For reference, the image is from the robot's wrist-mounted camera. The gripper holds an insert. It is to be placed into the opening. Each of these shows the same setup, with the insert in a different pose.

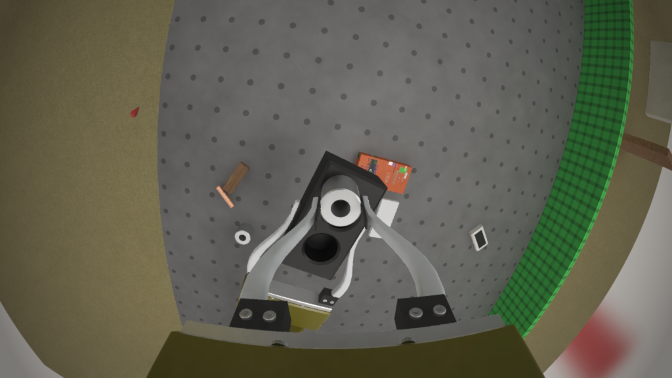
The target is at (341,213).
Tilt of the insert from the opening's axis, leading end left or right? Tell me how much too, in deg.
Right, 6 deg
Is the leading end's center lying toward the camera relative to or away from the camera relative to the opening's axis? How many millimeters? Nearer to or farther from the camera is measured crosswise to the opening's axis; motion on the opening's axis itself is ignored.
Toward, 20 mm

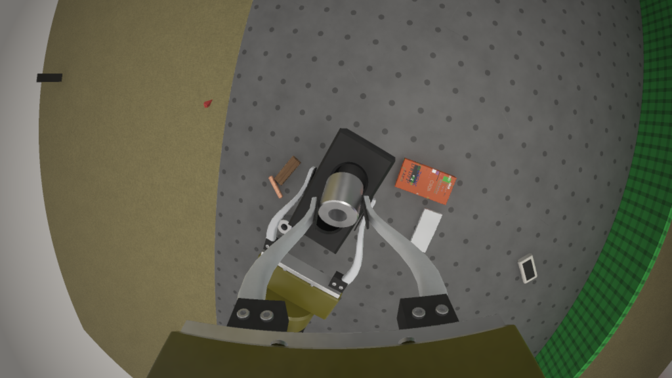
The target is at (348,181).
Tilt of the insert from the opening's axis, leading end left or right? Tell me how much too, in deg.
Right, 1 deg
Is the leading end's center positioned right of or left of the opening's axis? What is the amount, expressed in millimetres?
Right, 2 mm
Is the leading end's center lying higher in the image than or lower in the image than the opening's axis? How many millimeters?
Higher, 2 mm
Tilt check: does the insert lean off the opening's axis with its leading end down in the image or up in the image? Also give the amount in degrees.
Up, 32 deg
